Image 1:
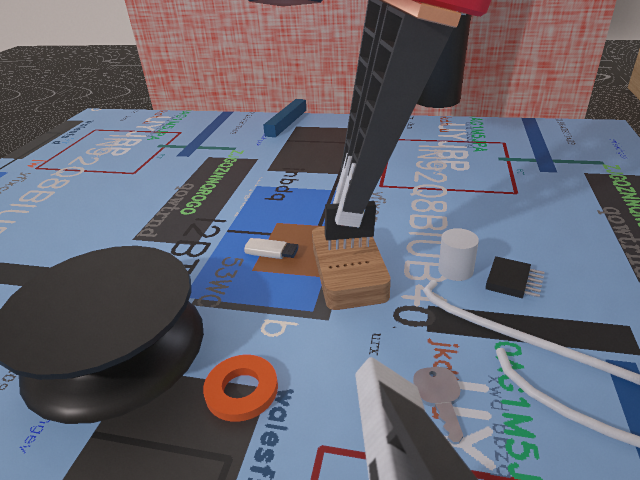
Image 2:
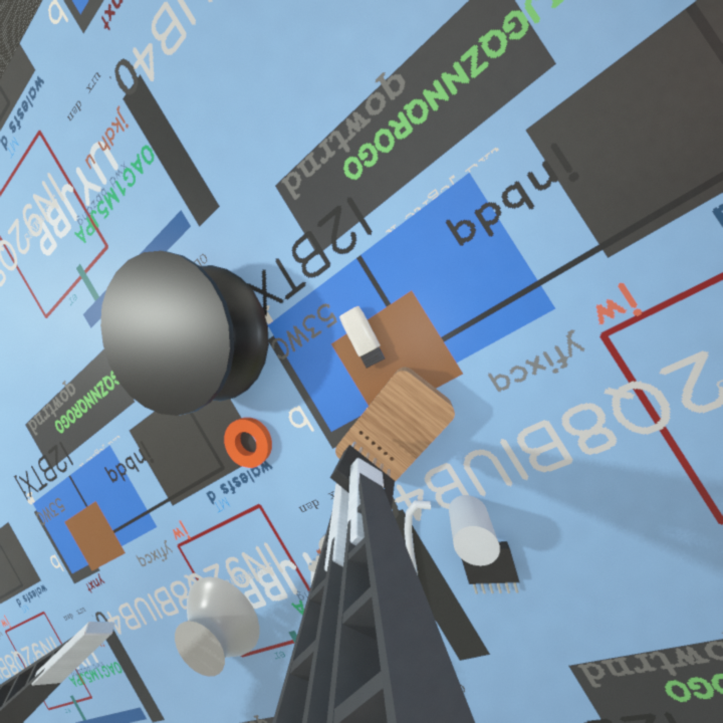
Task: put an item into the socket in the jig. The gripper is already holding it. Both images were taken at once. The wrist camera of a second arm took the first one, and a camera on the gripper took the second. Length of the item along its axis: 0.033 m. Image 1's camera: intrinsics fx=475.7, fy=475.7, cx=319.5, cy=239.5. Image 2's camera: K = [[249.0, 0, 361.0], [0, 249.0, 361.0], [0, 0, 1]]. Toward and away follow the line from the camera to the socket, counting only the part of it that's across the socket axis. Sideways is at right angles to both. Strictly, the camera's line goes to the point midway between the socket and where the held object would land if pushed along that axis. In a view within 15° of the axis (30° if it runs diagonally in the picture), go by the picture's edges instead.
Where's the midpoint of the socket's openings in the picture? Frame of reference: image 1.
[349, 264]
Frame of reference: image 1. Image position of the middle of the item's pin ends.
[348, 247]
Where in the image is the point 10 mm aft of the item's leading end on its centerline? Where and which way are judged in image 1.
[349, 235]
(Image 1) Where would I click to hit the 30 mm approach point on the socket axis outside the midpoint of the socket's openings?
[348, 227]
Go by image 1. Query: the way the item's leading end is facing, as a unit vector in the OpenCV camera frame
[0.00, 0.81, 0.58]
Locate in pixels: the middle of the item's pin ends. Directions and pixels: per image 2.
[371, 456]
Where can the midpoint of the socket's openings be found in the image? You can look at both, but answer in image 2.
[376, 446]
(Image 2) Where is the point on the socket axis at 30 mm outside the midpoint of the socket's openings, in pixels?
[365, 471]
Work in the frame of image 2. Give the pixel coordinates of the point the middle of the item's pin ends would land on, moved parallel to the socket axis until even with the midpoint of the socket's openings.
[376, 446]
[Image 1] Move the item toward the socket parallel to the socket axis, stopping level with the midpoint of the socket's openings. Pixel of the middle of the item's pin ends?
[349, 264]
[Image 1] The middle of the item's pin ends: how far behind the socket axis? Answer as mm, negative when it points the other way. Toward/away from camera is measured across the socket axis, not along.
0.0
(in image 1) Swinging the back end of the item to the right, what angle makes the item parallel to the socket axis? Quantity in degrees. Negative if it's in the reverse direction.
-3
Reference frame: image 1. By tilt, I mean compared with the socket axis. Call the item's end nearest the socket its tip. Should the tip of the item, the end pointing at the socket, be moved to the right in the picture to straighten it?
Yes
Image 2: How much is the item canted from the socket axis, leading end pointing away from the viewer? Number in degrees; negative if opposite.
-2
